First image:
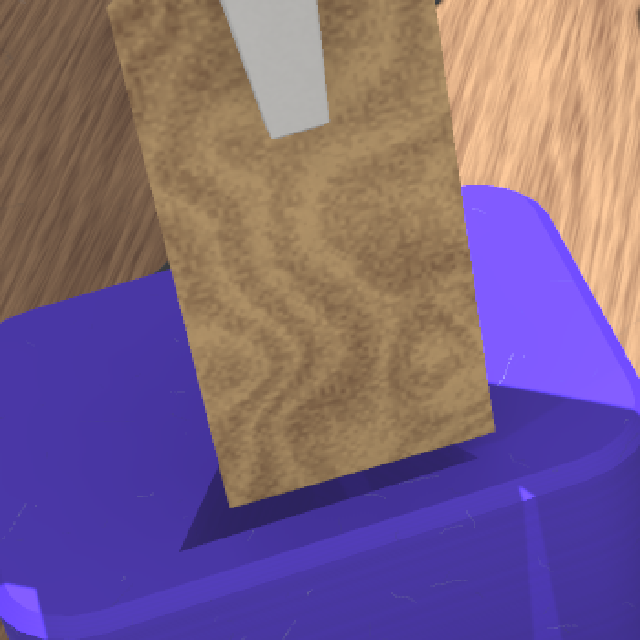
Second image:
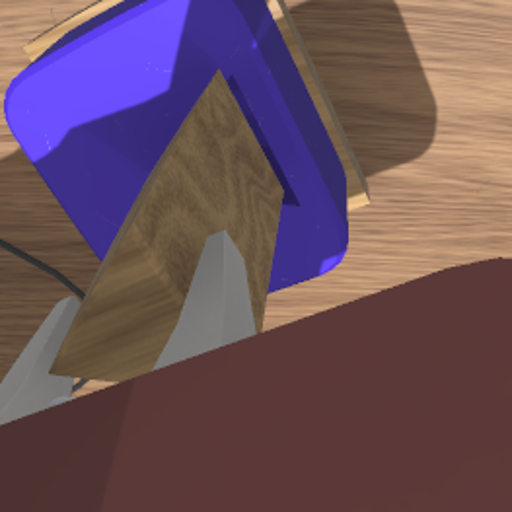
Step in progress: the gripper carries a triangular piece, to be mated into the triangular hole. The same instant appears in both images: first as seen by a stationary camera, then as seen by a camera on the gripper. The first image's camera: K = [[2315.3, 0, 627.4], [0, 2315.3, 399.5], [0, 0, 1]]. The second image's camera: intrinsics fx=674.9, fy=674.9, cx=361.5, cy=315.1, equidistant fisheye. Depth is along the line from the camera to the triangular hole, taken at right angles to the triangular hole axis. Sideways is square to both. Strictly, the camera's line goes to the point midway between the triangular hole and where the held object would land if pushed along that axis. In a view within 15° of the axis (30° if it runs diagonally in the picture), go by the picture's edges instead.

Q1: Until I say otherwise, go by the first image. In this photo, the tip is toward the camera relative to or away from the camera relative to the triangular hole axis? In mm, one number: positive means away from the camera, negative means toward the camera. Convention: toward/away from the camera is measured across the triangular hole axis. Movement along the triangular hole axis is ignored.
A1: 0.3
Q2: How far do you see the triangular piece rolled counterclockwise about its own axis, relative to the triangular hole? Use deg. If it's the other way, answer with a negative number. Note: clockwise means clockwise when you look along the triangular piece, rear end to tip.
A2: 1
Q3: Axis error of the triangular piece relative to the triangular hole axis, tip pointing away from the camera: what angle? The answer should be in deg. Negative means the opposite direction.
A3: 0
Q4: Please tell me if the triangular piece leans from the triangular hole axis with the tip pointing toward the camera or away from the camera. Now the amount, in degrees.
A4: 0°
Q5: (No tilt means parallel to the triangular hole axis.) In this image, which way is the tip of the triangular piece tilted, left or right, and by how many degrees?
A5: Left, 3 degrees
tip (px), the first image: (345, 427)
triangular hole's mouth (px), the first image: (310, 449)
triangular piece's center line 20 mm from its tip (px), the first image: (319, 297)
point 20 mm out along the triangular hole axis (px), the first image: (275, 323)
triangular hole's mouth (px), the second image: (226, 159)
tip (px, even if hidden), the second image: (216, 146)
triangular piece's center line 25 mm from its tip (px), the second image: (195, 196)
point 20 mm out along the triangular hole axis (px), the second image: (214, 202)
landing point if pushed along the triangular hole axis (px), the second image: (217, 143)
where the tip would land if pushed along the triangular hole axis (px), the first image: (347, 437)
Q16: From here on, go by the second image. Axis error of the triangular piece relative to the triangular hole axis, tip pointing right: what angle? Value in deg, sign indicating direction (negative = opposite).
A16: 2
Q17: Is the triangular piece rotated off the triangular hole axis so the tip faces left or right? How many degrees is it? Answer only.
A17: 2° right
